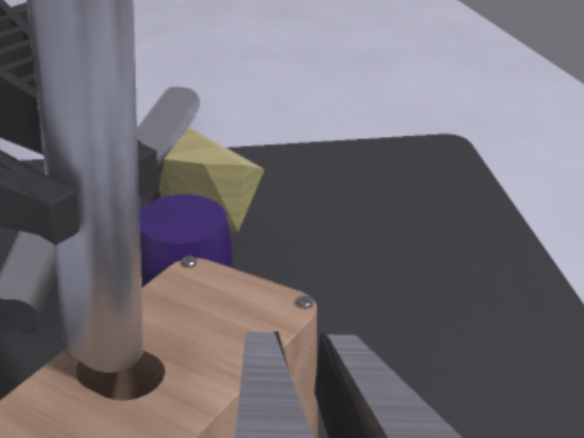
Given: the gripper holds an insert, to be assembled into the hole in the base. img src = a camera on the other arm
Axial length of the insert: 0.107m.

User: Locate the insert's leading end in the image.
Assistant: (103, 344)
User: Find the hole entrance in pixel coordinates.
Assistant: (120, 370)
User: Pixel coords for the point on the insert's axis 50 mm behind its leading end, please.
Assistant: (93, 201)
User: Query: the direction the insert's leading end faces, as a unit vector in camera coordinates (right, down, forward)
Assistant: [-0.01, 0.78, 0.62]
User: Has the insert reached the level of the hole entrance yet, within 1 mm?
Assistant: No
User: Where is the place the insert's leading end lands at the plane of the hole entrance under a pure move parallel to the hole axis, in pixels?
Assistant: (107, 363)
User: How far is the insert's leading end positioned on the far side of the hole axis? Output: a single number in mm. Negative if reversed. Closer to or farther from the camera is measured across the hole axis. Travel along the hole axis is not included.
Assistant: 4.5
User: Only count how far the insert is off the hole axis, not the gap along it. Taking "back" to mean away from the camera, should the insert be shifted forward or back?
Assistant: forward
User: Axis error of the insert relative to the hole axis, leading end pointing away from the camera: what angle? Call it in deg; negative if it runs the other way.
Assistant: 4
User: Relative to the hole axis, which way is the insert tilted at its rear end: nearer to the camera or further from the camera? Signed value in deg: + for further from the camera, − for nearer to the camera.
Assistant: -4
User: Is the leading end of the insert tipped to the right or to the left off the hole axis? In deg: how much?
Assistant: Left, 6 degrees
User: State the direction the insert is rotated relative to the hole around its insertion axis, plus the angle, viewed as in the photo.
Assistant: clockwise, 5°
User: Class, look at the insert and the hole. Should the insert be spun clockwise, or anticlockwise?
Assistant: anticlockwise
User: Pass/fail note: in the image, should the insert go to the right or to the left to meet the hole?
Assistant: To the right
